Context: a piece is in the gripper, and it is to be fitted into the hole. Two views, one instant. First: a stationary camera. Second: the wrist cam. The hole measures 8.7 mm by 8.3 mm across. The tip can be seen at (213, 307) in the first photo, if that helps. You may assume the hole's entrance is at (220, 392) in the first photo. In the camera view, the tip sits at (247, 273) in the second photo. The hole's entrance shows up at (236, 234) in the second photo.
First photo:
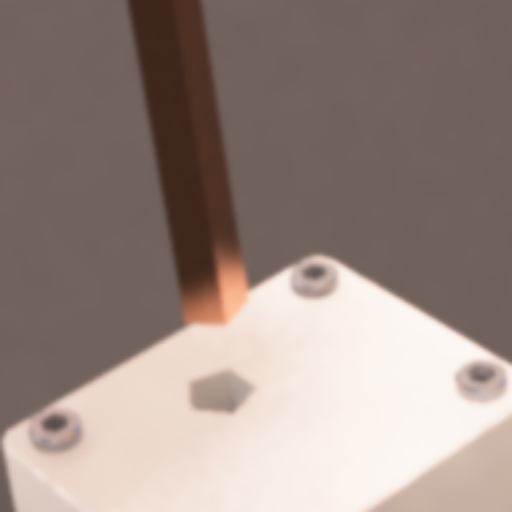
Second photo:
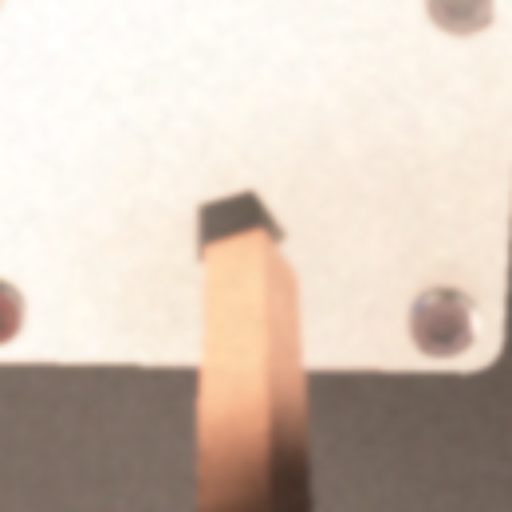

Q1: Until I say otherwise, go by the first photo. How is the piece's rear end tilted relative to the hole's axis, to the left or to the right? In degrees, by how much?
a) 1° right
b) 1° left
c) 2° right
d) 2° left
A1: d
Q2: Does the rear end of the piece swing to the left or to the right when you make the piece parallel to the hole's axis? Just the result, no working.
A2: right
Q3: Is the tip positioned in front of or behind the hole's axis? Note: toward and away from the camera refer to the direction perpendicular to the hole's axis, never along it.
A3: in front
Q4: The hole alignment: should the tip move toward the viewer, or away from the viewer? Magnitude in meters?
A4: away, 0.0034 m
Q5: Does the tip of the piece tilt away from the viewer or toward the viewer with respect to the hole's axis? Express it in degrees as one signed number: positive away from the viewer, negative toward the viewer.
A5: 2
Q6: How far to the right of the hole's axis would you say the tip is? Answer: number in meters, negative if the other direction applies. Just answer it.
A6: 0.0004
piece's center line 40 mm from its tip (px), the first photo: (162, 11)
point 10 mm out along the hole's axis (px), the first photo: (212, 325)
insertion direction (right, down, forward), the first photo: [0.09, 0.85, 0.52]
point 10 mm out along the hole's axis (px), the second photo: (230, 280)
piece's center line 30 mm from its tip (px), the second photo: (248, 448)
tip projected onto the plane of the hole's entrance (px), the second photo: (255, 202)
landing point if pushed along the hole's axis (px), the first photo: (225, 409)
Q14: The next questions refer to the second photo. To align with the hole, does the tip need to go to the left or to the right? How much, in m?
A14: left, 0.0013 m
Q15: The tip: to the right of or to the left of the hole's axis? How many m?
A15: right, 0.0013 m
